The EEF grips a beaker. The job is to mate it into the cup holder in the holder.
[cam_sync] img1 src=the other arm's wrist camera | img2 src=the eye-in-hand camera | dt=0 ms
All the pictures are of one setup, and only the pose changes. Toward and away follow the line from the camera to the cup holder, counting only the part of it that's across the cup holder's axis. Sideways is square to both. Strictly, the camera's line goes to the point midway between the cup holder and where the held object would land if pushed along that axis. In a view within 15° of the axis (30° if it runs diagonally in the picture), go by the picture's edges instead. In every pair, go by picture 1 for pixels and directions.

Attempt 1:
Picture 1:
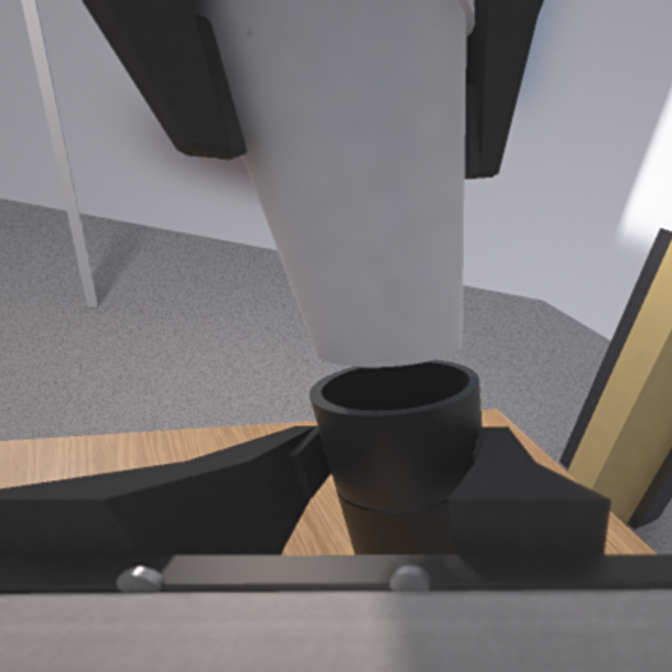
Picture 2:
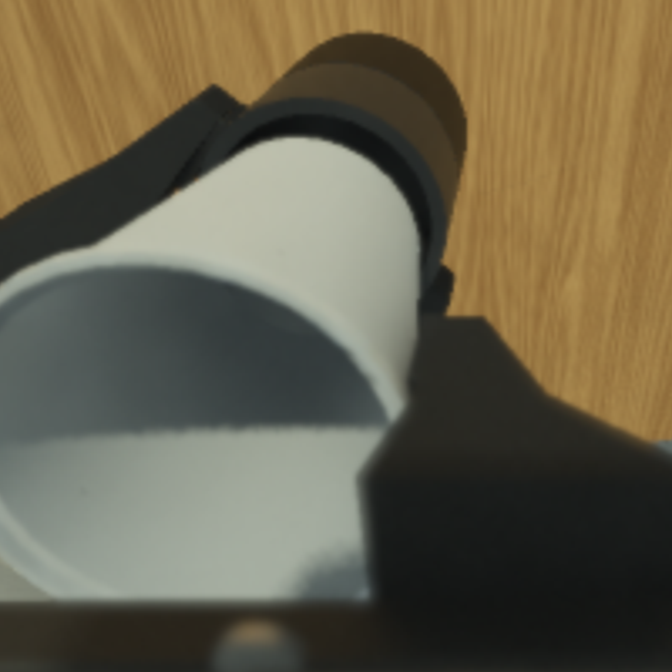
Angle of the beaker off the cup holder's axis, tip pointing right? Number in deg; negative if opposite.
0
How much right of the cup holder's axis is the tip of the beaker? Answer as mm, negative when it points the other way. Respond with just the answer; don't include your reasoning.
0.0
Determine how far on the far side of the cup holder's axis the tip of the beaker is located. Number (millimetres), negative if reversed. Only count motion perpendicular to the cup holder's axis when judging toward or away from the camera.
0.0
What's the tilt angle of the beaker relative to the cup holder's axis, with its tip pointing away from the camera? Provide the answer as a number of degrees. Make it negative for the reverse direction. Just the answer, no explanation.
0
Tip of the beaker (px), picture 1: [392, 345]
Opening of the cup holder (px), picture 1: [398, 382]
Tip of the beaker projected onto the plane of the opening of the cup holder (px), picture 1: [398, 382]

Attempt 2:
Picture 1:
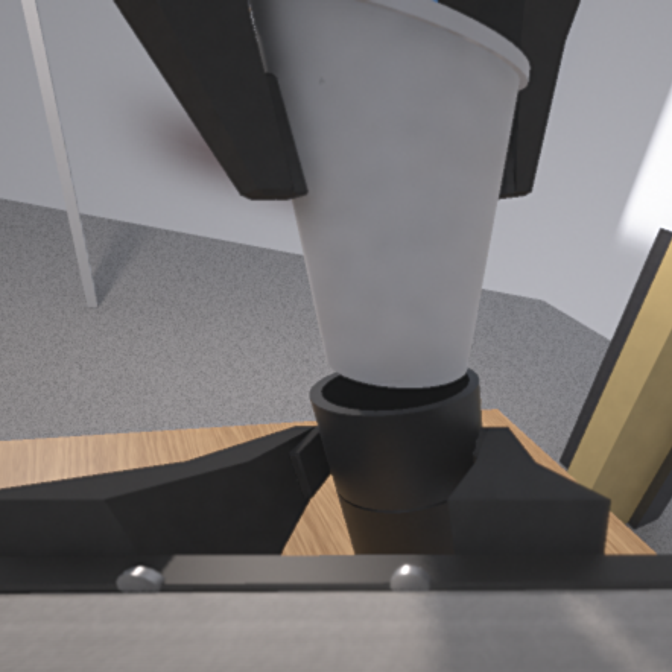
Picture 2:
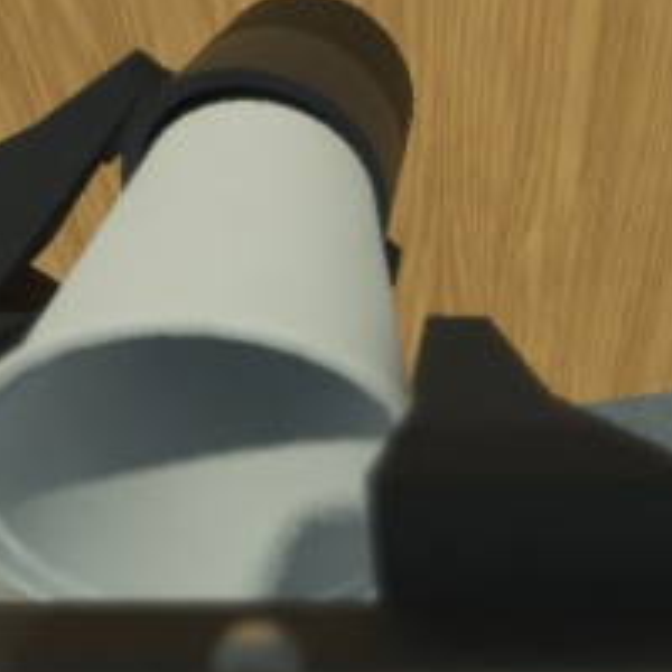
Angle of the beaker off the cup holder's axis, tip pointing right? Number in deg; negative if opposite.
-8
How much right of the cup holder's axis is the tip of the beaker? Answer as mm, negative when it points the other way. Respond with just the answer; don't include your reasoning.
1.2
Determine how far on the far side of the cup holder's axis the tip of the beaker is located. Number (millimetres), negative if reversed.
1.8
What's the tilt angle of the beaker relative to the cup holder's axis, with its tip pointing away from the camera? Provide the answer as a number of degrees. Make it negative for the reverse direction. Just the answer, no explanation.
5
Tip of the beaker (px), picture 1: [400, 360]
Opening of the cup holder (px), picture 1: [398, 382]
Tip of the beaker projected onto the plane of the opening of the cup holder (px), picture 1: [403, 379]

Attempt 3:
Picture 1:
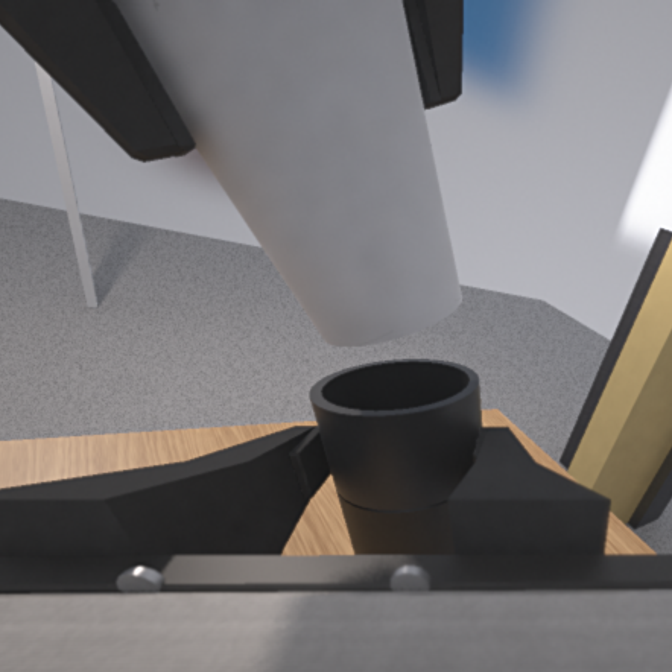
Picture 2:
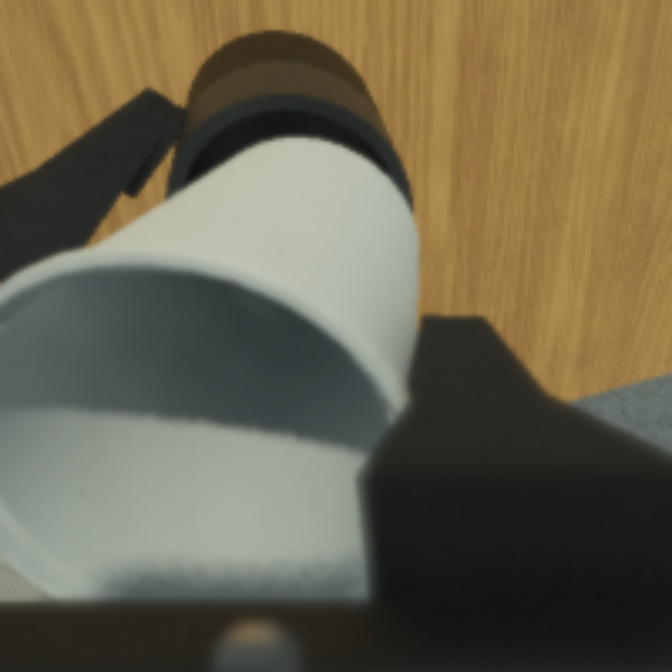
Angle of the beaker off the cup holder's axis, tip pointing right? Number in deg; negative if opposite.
14
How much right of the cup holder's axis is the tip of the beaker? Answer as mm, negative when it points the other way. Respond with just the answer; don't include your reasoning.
1.5
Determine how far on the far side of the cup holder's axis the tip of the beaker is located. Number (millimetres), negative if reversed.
1.7
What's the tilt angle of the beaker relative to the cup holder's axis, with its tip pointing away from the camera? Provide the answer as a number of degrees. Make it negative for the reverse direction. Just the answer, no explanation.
6
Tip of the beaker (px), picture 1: [394, 314]
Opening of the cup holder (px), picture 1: [398, 382]
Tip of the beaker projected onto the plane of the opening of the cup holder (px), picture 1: [404, 379]

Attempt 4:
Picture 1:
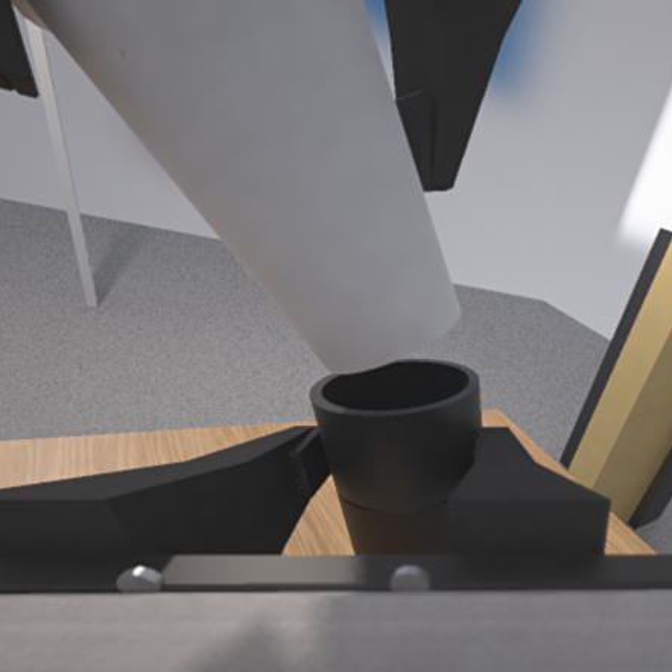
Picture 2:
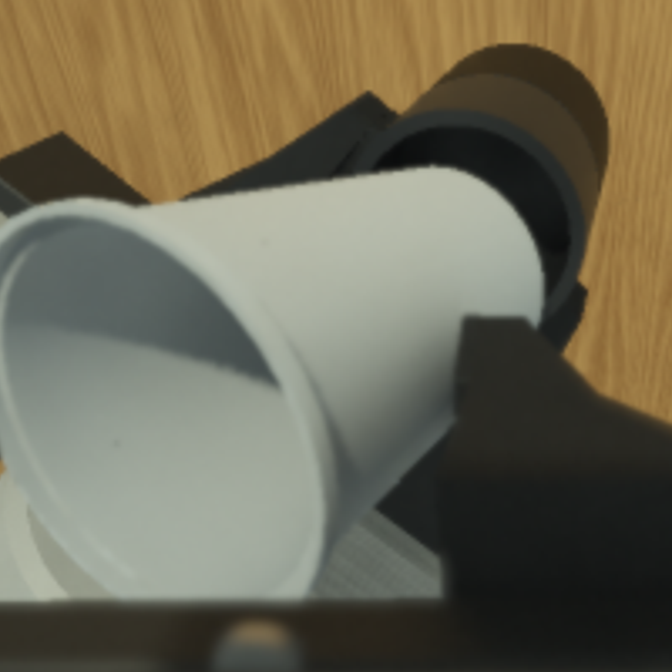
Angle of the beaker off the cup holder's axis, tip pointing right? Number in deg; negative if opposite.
19
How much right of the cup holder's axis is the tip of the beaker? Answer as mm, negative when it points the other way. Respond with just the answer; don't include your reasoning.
0.7
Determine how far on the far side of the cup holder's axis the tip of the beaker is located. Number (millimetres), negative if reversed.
-2.2
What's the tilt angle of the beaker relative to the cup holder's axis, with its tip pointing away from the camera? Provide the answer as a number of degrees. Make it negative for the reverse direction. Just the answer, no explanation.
2
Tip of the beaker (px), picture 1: [394, 336]
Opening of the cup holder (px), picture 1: [398, 382]
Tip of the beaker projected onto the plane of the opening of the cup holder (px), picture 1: [402, 385]

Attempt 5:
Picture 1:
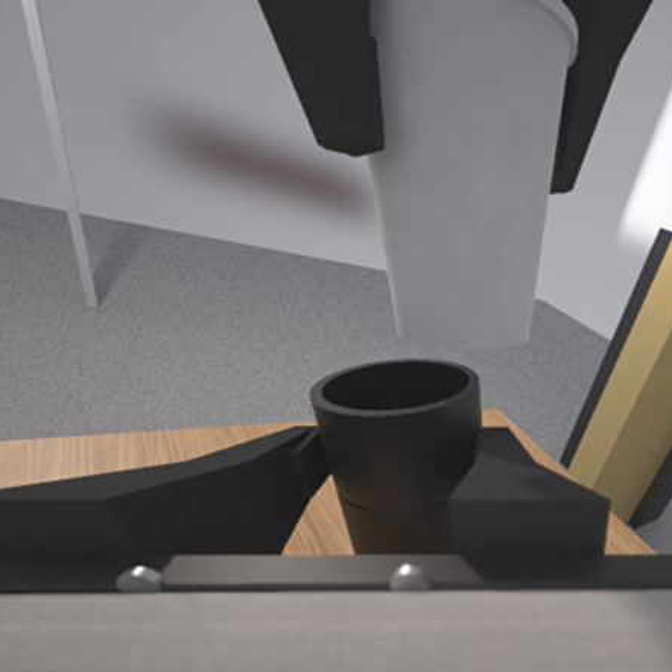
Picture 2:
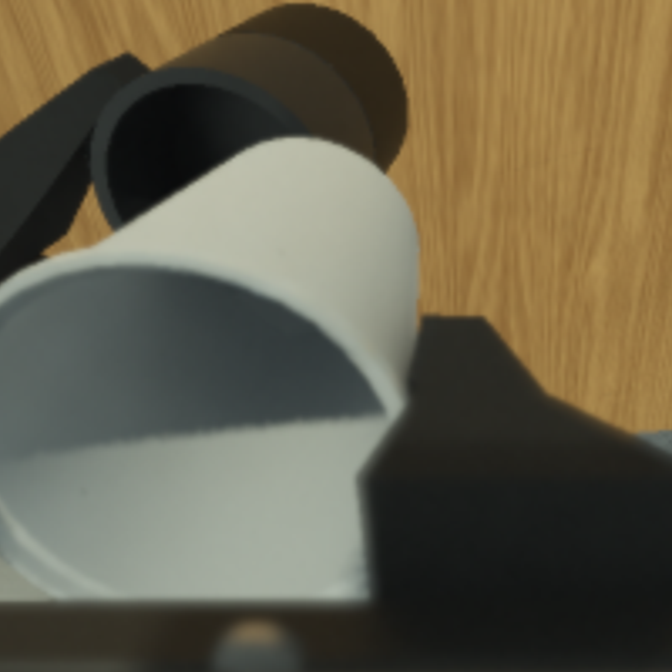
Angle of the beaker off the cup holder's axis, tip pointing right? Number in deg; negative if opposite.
-4
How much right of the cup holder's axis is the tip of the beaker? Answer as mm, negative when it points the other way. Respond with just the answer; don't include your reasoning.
17.4
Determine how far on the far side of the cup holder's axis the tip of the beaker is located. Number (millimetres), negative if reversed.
5.1
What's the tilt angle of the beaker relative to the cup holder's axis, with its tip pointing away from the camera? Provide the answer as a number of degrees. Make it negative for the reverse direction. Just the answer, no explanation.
-4
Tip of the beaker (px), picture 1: [465, 335]
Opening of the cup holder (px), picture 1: [398, 382]
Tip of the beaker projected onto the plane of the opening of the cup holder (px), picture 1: [468, 371]

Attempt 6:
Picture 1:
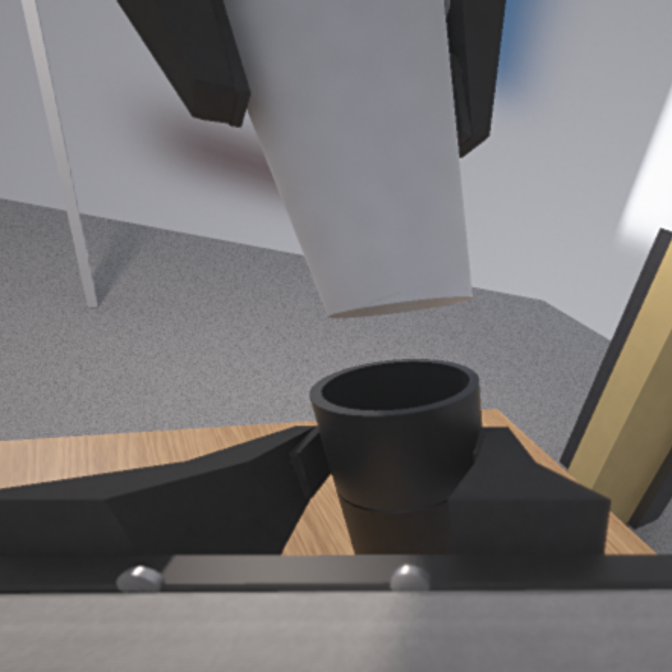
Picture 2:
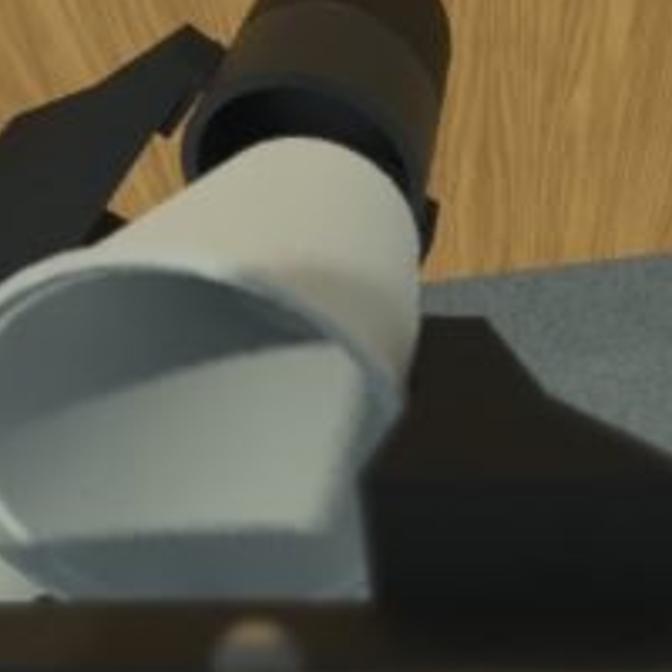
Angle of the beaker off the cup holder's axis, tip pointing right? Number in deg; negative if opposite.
5
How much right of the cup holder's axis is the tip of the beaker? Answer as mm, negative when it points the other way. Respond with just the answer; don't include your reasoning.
3.7
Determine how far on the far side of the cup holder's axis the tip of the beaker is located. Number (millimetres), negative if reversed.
2.2
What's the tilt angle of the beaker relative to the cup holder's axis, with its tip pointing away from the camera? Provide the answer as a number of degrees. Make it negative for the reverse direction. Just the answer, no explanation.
-14
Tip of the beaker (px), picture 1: [403, 307]
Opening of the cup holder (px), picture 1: [398, 382]
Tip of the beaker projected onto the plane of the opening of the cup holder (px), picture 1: [413, 378]
